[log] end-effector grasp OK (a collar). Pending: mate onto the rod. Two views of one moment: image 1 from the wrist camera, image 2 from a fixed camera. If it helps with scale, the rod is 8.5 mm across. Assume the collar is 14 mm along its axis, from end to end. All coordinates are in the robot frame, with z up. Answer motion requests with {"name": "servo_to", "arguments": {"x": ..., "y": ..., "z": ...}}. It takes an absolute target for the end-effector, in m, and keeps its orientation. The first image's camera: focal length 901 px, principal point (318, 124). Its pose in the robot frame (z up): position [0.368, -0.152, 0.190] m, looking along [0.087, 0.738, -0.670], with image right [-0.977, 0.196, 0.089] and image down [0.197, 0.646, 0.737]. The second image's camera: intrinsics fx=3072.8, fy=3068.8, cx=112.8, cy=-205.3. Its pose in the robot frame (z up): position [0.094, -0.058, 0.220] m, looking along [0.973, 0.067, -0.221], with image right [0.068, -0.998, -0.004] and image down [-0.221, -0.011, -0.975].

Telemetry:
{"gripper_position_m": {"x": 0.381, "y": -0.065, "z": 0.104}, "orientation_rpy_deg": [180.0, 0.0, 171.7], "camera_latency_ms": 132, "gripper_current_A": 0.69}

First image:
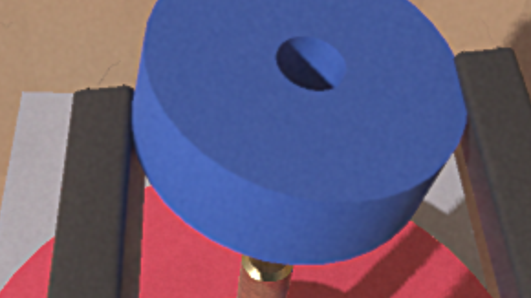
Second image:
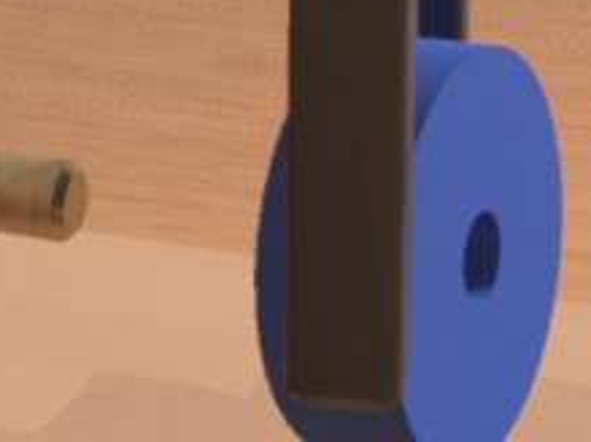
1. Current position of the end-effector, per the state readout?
{"x": 0.381, "y": -0.065, "z": 0.104}
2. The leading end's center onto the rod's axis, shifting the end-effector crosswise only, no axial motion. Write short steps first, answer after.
Now at {"x": 0.381, "y": -0.065, "z": 0.104}
Move by {"x": -0.001, "y": 0.000, "z": 0.000}
x: 0.381 - 0.001 = 0.380
y: -0.065 + 0.000 = -0.065
z: 0.104 + 0.000 = 0.104
=> {"name": "servo_to", "arguments": {"x": 0.380, "y": -0.065, "z": 0.104}}
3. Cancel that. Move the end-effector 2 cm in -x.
{"name": "servo_to", "arguments": {"x": 0.361, "y": -0.065, "z": 0.104}}
